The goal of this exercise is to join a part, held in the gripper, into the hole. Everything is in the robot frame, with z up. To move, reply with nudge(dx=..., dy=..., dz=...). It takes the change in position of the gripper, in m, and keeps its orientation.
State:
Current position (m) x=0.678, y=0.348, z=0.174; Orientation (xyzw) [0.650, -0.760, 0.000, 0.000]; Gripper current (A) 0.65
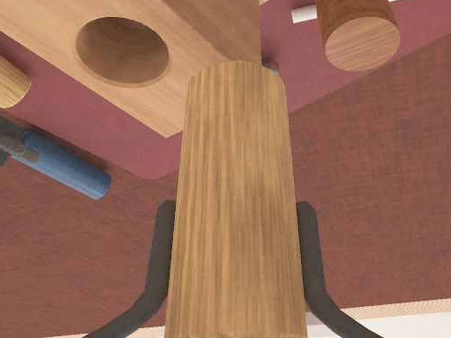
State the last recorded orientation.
[0.650, -0.760, 0.000, 0.000]
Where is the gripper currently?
x=0.678, y=0.348, z=0.174
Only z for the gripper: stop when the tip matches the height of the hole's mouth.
nudge(dx=0.000, dy=0.000, dz=-0.012)
